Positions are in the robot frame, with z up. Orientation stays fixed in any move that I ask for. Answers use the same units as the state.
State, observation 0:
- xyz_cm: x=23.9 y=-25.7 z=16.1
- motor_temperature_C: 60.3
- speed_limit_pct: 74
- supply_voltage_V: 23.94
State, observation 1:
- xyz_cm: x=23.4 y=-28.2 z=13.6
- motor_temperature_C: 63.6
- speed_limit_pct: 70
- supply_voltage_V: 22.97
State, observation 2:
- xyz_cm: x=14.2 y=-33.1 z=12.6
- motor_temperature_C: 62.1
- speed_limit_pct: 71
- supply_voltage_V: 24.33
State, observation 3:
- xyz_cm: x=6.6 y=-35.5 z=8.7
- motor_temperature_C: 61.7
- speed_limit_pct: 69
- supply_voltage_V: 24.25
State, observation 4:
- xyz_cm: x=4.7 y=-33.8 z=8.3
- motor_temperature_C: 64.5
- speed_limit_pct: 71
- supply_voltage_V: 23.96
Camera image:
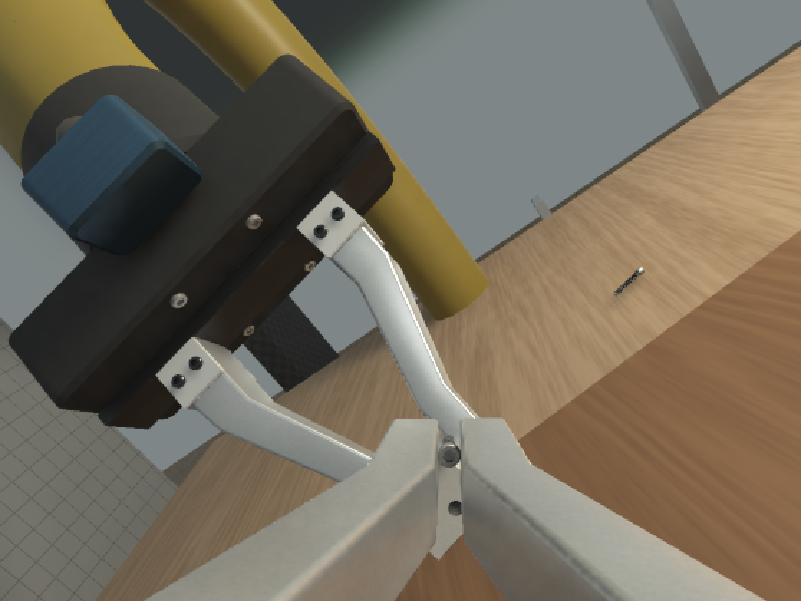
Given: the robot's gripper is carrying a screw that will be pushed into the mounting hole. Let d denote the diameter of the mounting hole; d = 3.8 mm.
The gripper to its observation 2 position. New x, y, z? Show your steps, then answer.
Now at x=4.7 y=-33.8 z=8.3
Move by x=9.5 y=0.7 z=4.3
x: 4.7 + 9.5 = 14.2
y: -33.8 + 0.7 = -33.1
z: 8.3 + 4.3 = 12.6
Answer: x=14.2 y=-33.1 z=12.6
